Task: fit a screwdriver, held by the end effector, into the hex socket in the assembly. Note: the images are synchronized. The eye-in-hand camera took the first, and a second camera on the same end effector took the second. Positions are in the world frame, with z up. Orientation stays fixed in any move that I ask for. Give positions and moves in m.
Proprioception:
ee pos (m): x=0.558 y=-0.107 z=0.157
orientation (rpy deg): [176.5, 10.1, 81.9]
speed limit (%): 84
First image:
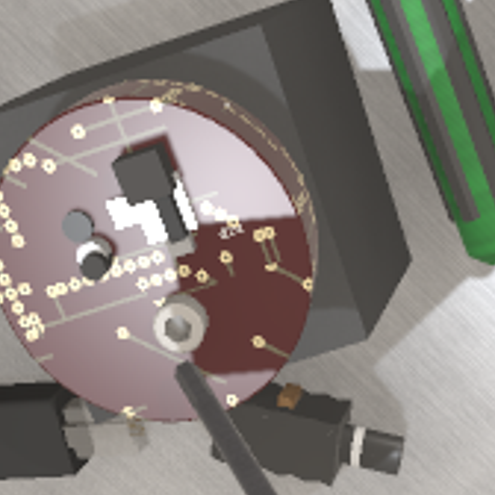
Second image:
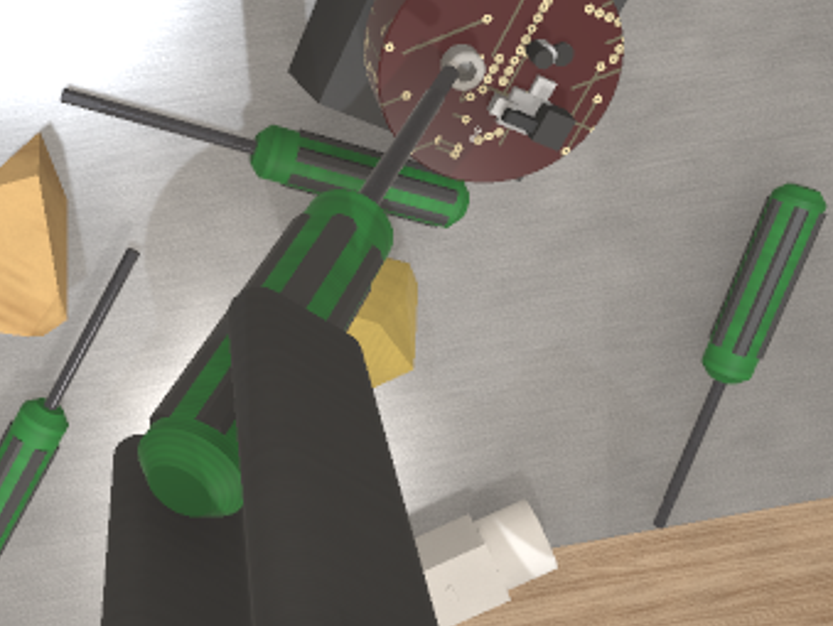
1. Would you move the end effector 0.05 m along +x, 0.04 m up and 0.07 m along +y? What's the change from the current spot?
x=0.050 y=0.070 z=0.040
